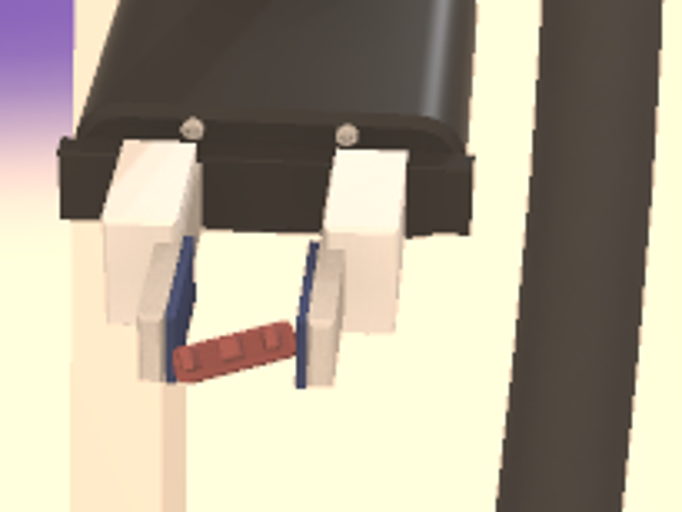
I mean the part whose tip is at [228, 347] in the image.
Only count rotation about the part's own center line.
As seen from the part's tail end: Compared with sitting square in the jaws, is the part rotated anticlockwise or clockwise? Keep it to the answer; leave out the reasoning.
clockwise
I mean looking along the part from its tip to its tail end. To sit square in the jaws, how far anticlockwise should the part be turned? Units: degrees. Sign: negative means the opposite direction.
-16
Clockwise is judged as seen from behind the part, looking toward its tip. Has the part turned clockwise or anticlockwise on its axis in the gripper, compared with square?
clockwise
